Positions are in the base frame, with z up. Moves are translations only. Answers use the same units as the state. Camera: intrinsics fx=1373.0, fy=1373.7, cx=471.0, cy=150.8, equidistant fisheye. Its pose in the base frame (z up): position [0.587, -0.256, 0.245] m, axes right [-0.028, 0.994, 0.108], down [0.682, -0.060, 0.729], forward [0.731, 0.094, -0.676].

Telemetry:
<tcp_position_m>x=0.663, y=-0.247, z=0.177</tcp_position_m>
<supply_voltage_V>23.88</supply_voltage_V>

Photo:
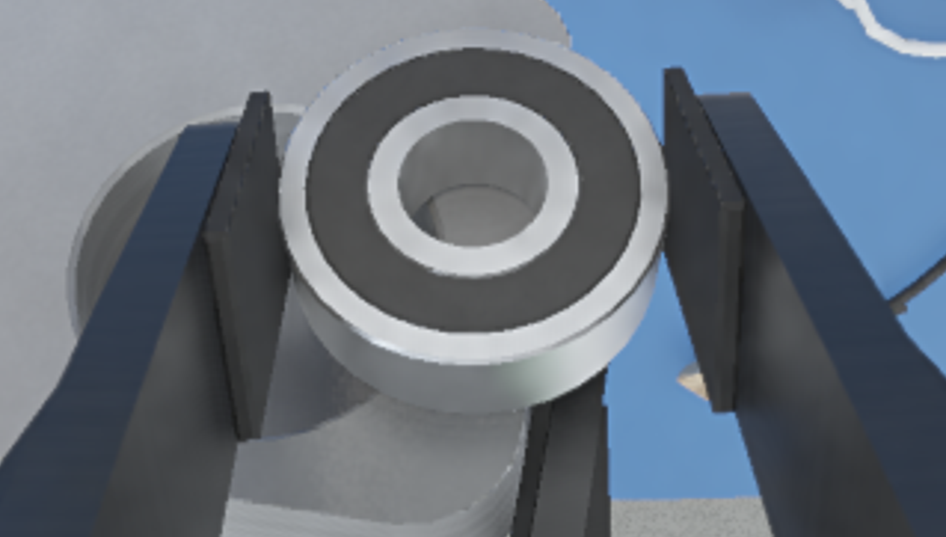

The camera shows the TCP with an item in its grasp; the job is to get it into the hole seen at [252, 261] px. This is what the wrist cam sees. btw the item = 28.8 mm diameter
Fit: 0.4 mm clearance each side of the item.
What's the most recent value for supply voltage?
23.88 V
